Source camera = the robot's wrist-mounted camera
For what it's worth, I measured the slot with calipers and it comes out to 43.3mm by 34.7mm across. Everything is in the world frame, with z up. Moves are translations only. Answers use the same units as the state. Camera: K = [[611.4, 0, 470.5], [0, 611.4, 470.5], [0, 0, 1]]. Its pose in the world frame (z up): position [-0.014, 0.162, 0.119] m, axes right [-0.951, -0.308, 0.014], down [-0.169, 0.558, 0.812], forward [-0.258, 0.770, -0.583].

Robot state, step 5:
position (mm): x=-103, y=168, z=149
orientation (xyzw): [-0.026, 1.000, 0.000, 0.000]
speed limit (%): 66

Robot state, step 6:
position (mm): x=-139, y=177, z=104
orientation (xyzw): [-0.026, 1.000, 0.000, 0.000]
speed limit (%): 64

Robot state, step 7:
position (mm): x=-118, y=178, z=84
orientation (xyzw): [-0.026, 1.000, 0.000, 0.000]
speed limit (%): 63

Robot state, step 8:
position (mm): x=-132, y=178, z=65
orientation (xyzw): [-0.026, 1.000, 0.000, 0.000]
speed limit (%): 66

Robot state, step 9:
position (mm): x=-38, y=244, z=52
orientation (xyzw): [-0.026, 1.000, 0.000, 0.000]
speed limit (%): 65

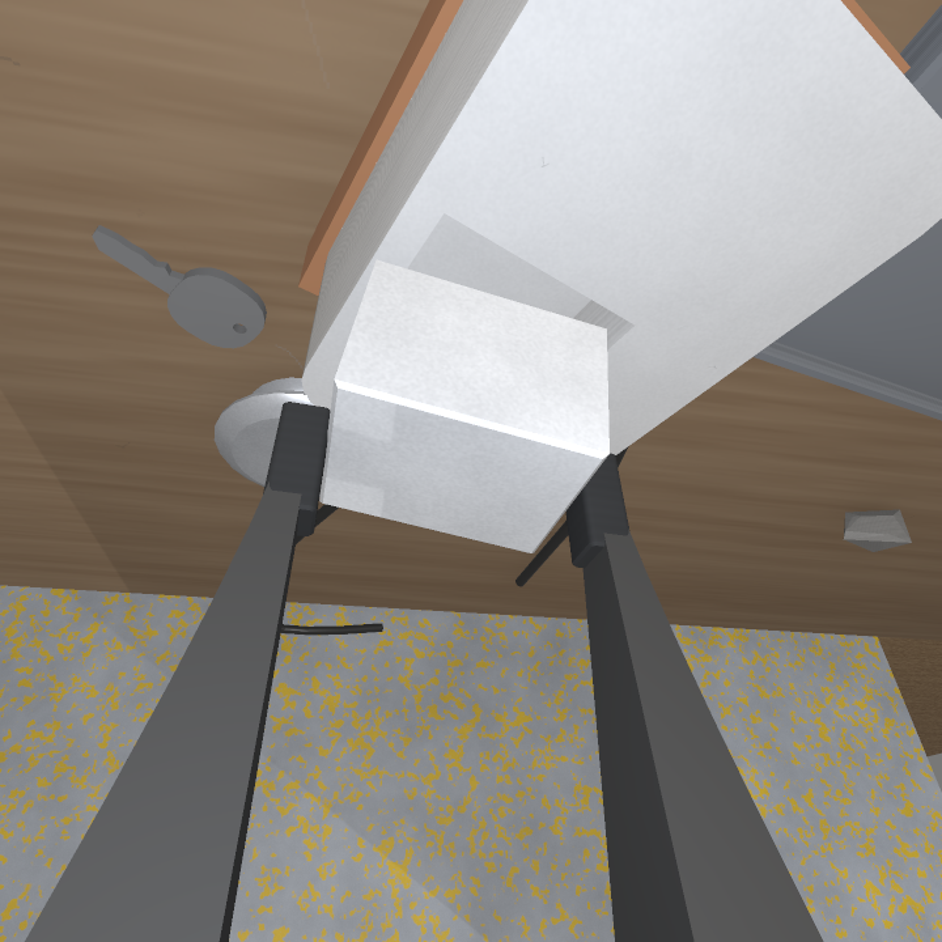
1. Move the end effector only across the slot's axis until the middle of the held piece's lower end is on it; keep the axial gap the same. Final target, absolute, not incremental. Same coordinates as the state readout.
x=-41, y=240, z=52

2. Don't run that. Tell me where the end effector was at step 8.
x=-132, y=178, z=65
